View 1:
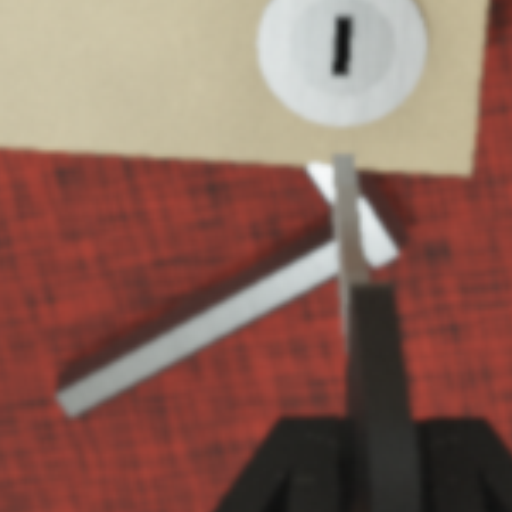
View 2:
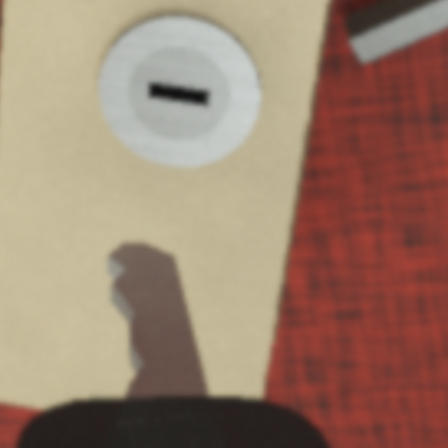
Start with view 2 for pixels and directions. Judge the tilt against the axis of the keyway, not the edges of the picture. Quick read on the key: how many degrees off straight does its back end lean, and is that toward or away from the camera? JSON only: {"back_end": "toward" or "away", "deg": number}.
{"back_end": "toward", "deg": 7}
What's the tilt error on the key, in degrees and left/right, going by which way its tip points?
12° left
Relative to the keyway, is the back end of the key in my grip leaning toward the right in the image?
Yes
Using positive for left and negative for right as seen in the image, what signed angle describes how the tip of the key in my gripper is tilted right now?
12°
